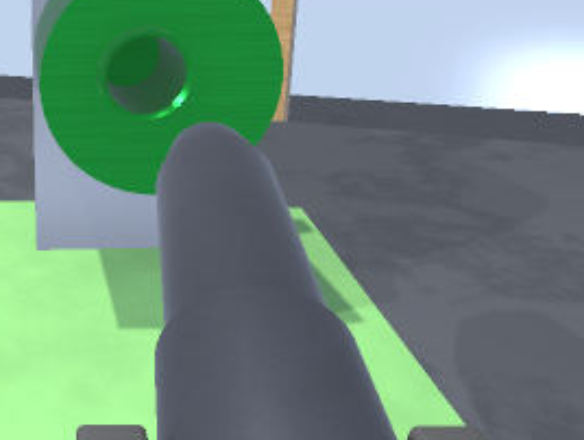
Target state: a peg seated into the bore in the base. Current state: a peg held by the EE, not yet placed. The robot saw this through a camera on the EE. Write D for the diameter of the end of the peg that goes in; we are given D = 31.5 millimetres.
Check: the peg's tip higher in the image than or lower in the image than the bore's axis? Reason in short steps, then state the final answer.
Tip at [207, 154], bore at [147, 76]
Gap along the axis ≈ 68.7 mm
Pushed straight in, it lands at [159, 99]
Its miss has a component of 22.9 px toward the bottom of the picture
Scale that way ≈ 2.45 px/mm
Offset = 22.9 / 2.45 = 9.3 mm
Answer: Lower
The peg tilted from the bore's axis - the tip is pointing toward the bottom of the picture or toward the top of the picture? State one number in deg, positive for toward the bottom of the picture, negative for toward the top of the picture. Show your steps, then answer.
Tip at [207, 154]
50 mm back along its center line: [230, 256]
If it were straight, that would be at [270, 226]
The difference has a component of 32.4 px toward the bottom of the picture
At about 4.03 px/mm, that's 32.4 / 4.03 = 8.0 mm
Its tail end leans asin(8.0 / 50) = 9° that way, so its tip points toward the top of the picture
Answer: -9
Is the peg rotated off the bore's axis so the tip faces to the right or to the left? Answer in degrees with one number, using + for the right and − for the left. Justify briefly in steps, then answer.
Tip at [207, 154]
50 mm back along its center line: [230, 256]
If it were straight, that would be at [270, 226]
The difference has a component of 35.3 px to the left
At about 4.4 px/mm, that's 35.3 / 4.4 = 8.0 mm
Its tail end leans asin(8.0 / 50) = 9° that way, so its tip points to the right
Answer: 9
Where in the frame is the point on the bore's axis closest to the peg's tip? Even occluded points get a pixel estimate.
[192, 124]
